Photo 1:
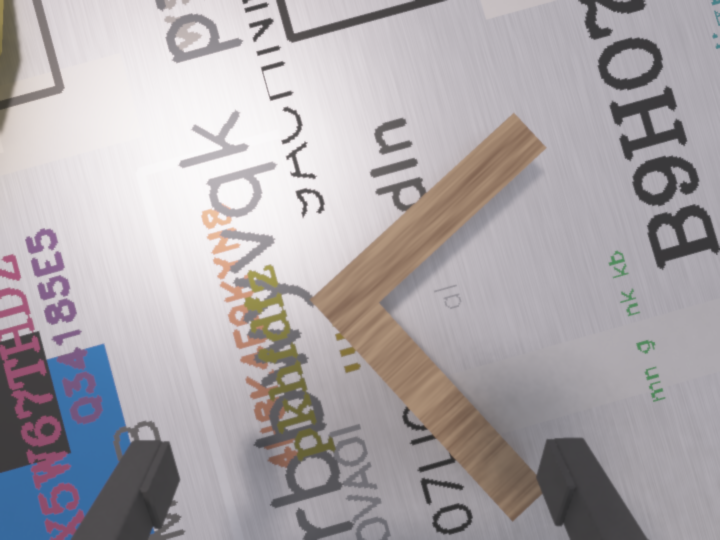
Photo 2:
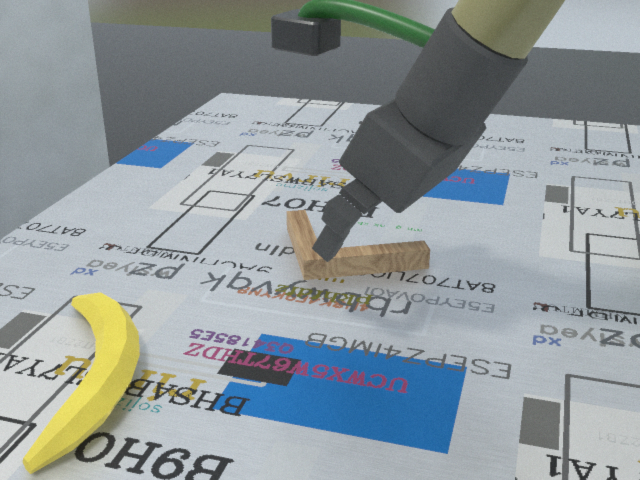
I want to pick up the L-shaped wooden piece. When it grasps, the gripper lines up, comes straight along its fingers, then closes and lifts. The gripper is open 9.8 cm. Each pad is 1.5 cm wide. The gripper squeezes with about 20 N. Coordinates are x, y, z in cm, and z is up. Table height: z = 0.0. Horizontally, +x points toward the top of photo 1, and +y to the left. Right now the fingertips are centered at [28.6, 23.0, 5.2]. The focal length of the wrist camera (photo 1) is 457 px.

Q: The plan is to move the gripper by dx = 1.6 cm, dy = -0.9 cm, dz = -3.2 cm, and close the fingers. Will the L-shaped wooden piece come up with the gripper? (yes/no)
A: no
